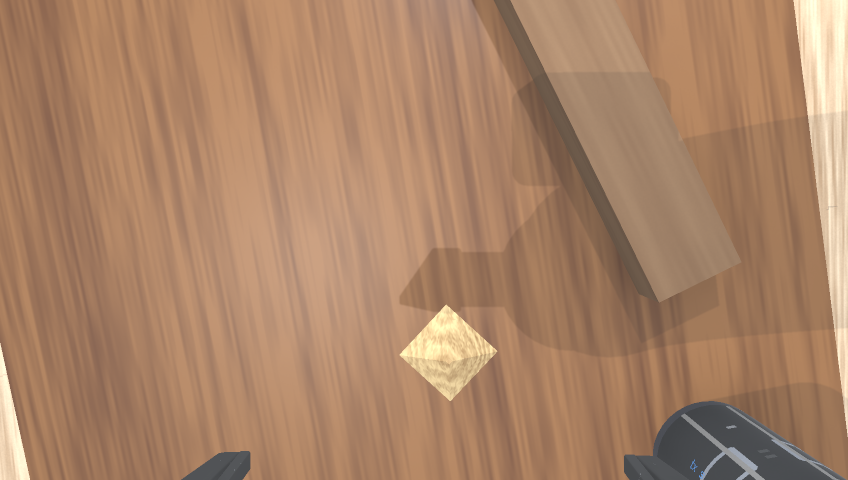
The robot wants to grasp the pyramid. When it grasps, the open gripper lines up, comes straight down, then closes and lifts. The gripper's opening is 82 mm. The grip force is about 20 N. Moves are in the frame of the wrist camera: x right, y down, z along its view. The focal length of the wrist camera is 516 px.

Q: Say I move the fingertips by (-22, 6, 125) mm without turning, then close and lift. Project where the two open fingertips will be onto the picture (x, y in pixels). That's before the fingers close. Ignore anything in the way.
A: (294, 357) and (471, 358)

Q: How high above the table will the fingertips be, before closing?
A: 9 mm

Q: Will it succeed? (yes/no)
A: no

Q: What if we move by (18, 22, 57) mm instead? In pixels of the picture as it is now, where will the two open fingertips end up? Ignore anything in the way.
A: (363, 451) and (611, 453)
